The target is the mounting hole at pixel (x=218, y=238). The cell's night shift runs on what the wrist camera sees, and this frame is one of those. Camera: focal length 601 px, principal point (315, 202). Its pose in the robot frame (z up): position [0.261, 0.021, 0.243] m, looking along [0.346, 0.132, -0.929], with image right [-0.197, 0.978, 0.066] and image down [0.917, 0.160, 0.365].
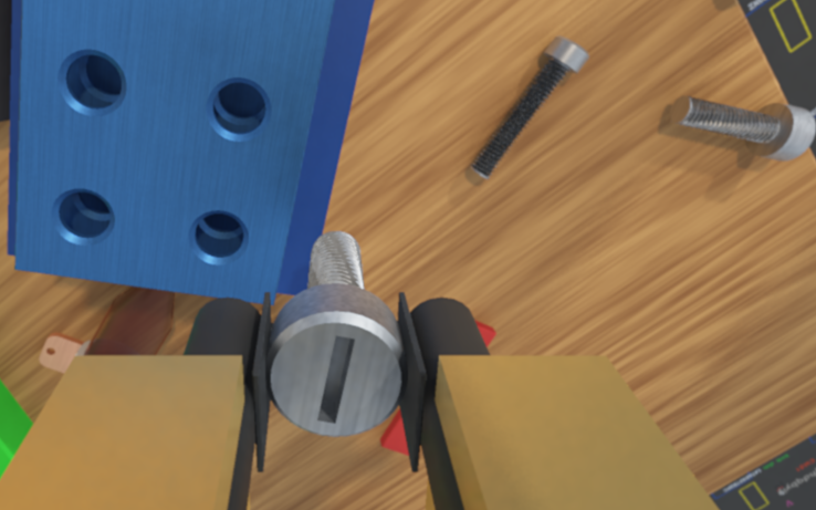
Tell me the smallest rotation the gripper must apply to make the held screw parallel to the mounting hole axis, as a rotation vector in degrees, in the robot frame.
[-6, 3, 0]
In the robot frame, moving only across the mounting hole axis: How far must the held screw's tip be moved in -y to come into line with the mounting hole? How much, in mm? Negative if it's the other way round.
28.2
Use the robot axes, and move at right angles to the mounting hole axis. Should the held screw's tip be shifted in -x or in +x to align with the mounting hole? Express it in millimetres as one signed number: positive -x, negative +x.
-6.5
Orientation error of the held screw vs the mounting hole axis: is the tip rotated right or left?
Right
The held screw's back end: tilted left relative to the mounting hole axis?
Yes
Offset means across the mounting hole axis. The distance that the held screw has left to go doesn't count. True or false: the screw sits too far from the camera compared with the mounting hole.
False
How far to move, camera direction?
1.2 mm away from the camera.
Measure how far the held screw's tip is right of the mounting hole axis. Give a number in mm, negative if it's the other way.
28.9
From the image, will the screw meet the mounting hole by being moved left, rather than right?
Yes
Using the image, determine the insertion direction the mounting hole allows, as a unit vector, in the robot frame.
[0.00, 0.00, -1.00]
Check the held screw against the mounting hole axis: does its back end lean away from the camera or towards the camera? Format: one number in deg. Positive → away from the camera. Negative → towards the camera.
-4
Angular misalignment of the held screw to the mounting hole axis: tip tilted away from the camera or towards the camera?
Away
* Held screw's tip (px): (335, 253)
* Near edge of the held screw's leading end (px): (336, 230)
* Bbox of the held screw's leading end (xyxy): [312, 230, 359, 274]
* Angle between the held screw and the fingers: 5°
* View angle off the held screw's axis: 22°
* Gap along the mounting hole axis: 12.2 mm
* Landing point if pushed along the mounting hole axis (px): (331, 232)
